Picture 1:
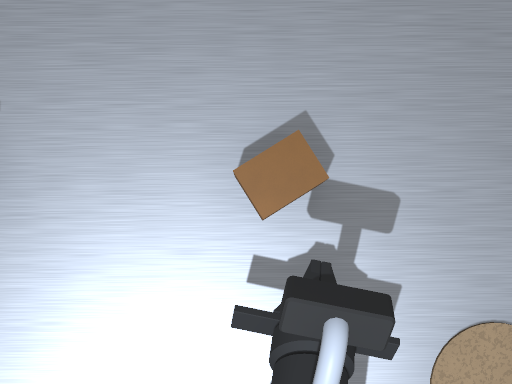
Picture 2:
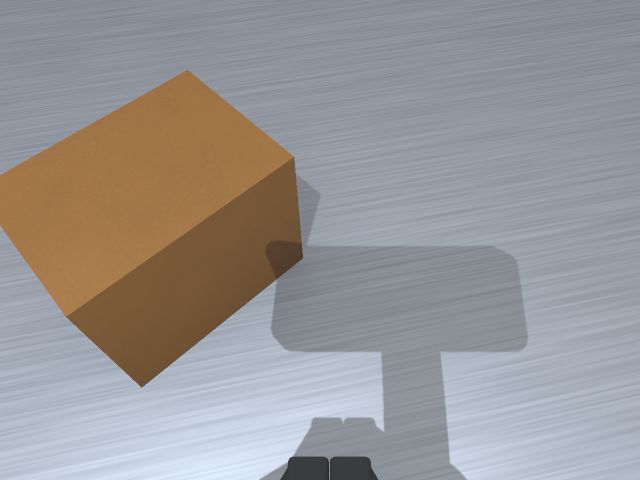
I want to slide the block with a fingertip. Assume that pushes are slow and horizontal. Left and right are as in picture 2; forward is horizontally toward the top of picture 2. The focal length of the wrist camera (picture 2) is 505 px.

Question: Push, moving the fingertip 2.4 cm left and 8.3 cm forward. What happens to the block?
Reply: It slides, and turns counterclockwise by about 30° (seen from above).
